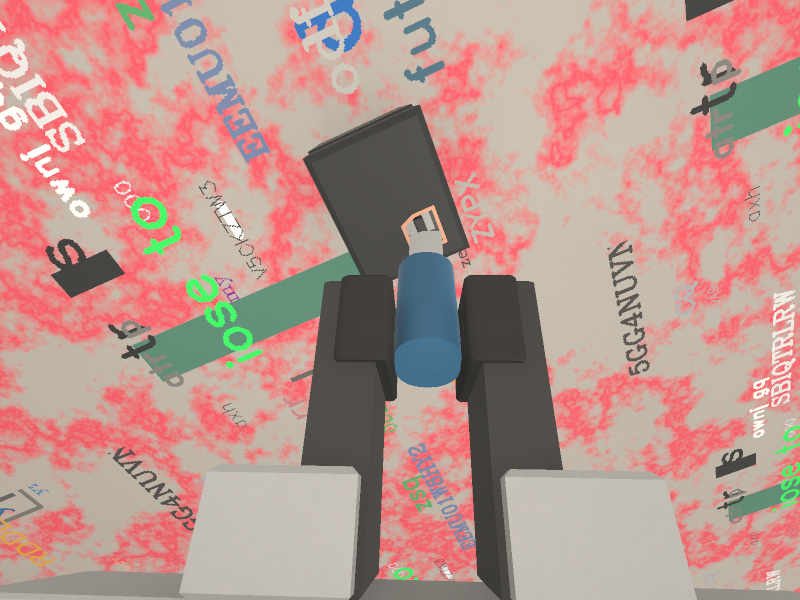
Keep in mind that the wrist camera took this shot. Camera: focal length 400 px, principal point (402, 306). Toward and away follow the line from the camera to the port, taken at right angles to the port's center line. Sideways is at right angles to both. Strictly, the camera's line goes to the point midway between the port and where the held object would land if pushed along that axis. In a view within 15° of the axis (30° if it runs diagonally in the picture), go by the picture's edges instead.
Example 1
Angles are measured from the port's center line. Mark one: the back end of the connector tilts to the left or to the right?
left
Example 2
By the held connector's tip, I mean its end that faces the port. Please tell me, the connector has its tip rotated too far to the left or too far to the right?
Too far to the right.
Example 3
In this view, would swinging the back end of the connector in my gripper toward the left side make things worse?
Yes
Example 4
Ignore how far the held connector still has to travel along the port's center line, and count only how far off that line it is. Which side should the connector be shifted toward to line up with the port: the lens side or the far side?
the lens side
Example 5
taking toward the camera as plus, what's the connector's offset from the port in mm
-1 mm
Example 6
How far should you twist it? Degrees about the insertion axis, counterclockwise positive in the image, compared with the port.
+20
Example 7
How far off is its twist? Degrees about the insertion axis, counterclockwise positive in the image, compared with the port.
-20
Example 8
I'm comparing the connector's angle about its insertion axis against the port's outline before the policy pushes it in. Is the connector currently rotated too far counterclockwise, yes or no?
No.
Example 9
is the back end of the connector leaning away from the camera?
yes
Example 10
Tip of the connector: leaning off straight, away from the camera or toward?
Toward
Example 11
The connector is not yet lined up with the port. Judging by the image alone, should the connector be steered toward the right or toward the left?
Toward the right
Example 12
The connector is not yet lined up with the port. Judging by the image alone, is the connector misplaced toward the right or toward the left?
Toward the left
